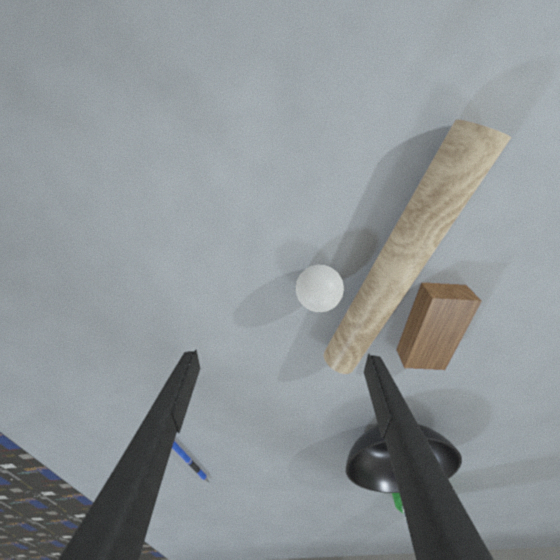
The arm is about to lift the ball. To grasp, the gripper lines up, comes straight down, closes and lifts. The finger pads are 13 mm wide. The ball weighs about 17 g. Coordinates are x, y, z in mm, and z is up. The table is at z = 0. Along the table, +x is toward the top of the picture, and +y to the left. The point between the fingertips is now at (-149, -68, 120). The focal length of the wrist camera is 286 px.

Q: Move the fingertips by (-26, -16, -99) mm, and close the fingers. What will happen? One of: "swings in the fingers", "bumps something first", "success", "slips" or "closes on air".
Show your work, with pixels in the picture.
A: Open fingertips: (256, 286) and (351, 288)
Their height above the table: 21 mm
Way in: clear.
The fingers overlap it by 17 mm from their tips.
Width at the pads: 36 mm
Once gripped, the pads press on it about 10° from head-on.
Weight: about 17 g
Center of mass: (319, 288), 2 mm horizontally from the middle of where it's gripped
The pads can hold that.
Answer: success

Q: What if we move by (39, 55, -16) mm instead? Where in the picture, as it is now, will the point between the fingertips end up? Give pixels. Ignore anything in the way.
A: (156, 269)

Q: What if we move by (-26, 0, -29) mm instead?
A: (282, 353)
